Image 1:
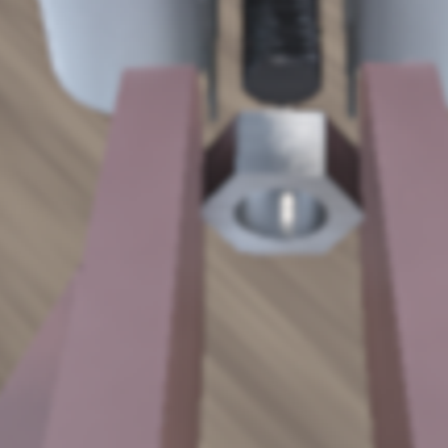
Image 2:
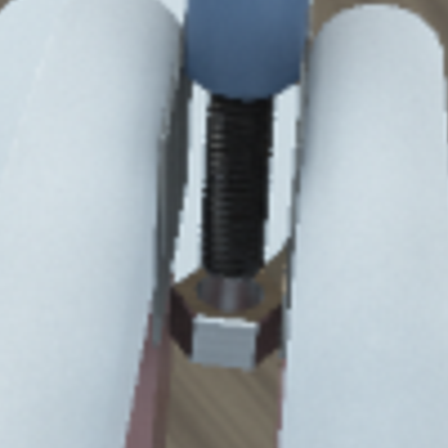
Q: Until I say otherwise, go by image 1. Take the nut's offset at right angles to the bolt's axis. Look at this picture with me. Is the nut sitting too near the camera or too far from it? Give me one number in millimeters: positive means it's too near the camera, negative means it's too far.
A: -1.4 mm
